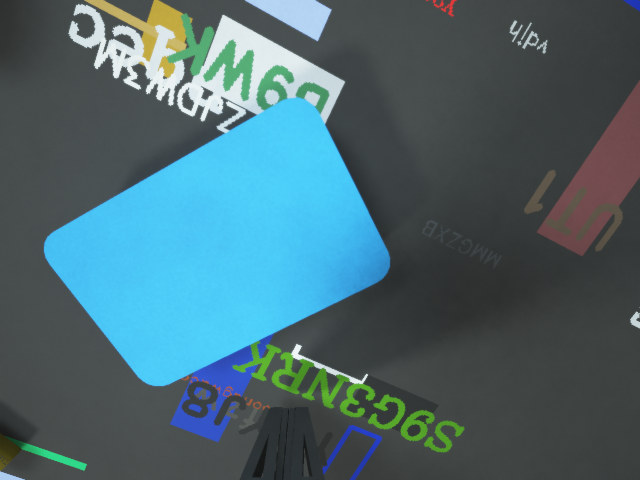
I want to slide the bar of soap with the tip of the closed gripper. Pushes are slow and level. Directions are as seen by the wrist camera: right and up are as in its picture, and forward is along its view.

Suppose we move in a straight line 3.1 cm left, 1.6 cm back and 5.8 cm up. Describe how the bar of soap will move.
It slides, and turns clockwise by about 35° (seen from above).
